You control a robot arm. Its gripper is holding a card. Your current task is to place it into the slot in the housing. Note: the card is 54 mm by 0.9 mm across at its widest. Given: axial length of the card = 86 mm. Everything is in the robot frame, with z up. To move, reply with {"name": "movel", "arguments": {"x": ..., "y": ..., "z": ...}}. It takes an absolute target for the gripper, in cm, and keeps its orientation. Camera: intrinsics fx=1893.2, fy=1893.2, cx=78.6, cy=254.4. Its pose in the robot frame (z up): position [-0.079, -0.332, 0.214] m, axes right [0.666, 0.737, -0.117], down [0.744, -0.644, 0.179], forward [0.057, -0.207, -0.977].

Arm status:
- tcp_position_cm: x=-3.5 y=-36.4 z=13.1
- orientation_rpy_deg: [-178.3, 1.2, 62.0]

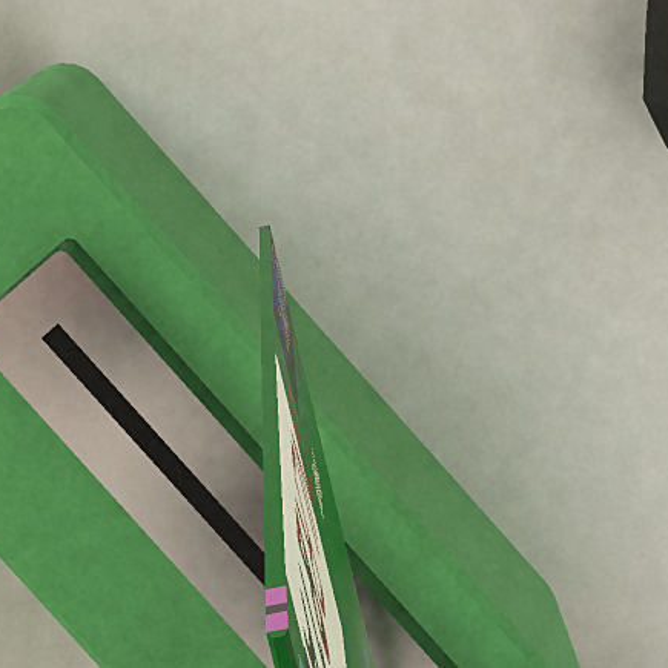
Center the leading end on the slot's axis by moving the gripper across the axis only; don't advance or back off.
{"name": "movel", "arguments": {"x": -3.5, "y": -37.4, "z": 13.1}}
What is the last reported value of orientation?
[-178.3, 1.2, 62.0]
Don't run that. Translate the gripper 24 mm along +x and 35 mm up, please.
{"name": "movel", "arguments": {"x": -1.1, "y": -36.4, "z": 16.6}}
